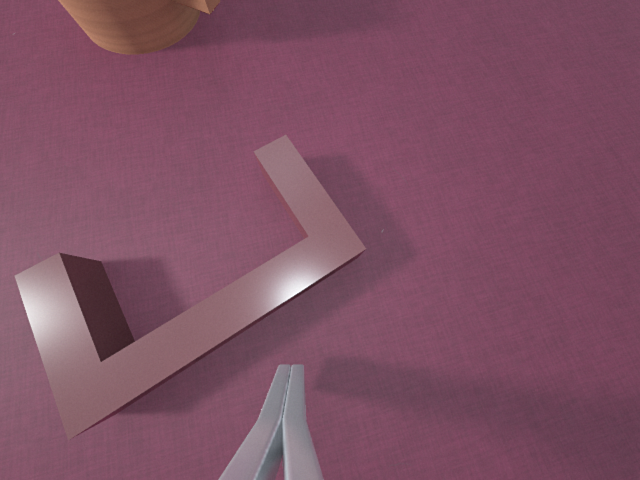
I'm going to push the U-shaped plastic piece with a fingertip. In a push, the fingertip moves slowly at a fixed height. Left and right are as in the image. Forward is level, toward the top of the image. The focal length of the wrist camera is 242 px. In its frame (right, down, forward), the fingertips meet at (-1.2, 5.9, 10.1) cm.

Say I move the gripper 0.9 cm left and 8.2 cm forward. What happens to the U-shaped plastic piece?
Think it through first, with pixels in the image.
The push goes from (291, 381) to (279, 199).
In the image, it goes mostly up.
The center of mass is at (215, 284).
The push's line passes right of the center of mass.
Pushing up, right of the center of mass, turns it counterclockwise.
Answer: It slides, and turns counterclockwise by about 30° (seen from above).
